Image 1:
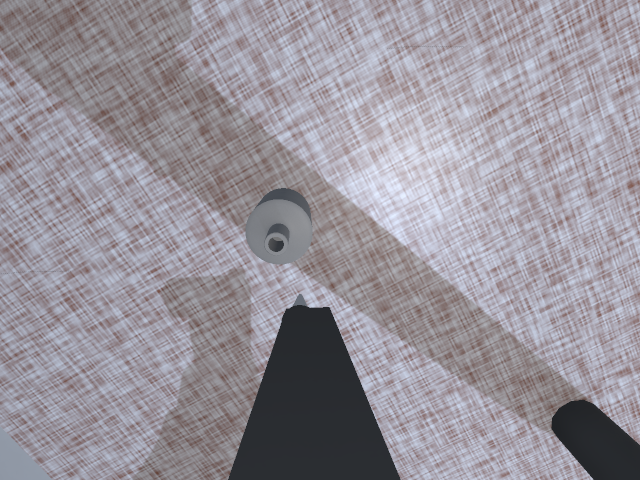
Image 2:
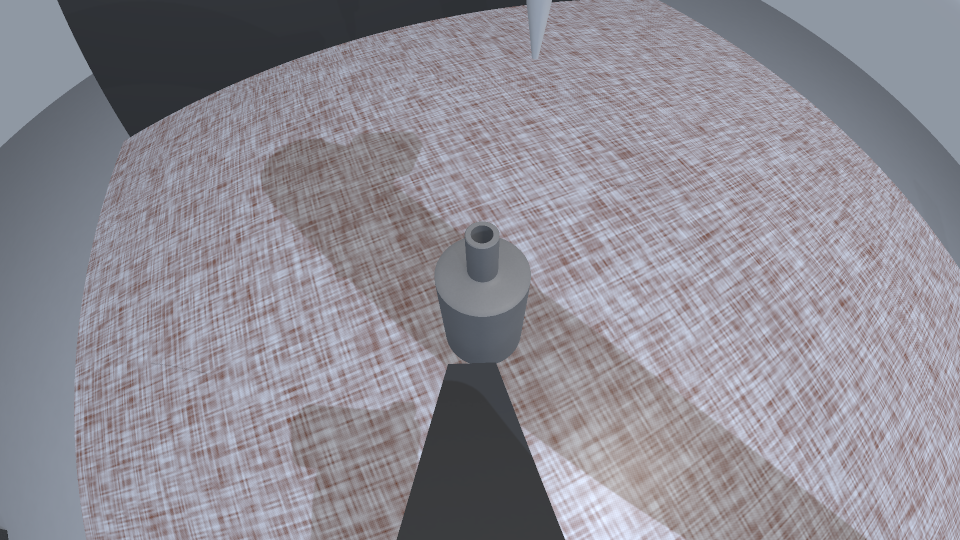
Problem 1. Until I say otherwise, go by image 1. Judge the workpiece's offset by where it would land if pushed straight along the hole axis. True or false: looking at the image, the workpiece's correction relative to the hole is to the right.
False
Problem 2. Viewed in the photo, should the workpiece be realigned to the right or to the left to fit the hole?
Left
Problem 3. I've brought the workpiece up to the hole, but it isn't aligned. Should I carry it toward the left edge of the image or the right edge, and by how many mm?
The left edge, 15 mm
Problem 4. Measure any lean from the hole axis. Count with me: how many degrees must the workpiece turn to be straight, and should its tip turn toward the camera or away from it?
5 degrees, toward the camera.
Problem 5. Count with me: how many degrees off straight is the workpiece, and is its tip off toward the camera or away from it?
5 degrees, away from the camera.
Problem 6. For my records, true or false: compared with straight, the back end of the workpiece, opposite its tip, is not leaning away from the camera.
True
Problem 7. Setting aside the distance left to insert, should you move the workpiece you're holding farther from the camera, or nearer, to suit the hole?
Farther
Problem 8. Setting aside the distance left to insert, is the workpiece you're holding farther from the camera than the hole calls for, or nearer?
Nearer
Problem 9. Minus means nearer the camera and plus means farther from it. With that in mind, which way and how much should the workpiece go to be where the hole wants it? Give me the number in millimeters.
+3 mm
